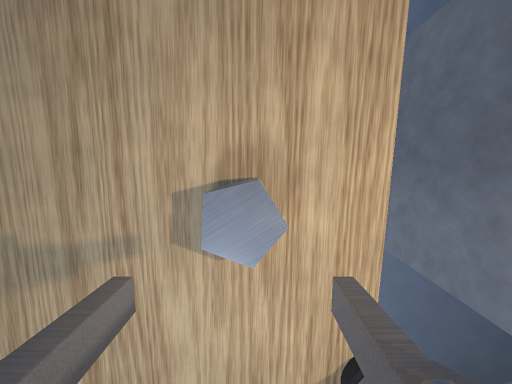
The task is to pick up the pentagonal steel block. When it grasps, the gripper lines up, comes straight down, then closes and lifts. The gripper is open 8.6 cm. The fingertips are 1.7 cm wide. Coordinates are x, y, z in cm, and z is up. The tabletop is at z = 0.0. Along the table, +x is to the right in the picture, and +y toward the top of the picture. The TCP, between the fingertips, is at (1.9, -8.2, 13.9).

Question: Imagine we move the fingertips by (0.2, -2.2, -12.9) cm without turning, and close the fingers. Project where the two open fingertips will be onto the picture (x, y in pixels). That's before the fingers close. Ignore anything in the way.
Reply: (206, 239) and (289, 239)

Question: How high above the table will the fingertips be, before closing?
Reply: 1.0 cm

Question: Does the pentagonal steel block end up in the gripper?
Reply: No

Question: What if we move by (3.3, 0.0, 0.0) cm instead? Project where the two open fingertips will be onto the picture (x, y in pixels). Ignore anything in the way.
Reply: (209, 294) and (407, 294)

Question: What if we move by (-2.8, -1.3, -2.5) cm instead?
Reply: (111, 289) and (265, 289)

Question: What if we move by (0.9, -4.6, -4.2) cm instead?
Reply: (188, 321) and (320, 321)

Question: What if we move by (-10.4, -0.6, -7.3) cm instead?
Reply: (52, 245) and (163, 245)

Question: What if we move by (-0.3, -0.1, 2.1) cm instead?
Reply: (91, 333) and (343, 333)

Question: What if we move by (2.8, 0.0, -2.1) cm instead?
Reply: (208, 270) and (370, 270)

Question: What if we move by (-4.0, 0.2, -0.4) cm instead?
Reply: (51, 284) and (241, 284)
